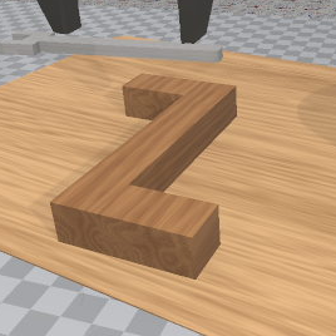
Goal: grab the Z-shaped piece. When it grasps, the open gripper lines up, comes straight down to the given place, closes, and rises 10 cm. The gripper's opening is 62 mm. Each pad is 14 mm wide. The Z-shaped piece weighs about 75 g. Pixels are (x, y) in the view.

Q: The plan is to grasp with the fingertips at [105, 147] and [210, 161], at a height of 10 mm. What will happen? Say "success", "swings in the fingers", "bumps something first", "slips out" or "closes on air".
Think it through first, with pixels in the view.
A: Way in: clear.
The fingers overlap it by 12 mm from their tips.
Width at the pads: 24 mm
Once gripped, the pads press on it head-on.
Weight: about 75 g
Center of mass: [162, 150], 3 mm horizontally from the middle of where it's gripped
The pads can hold that.
Answer: success
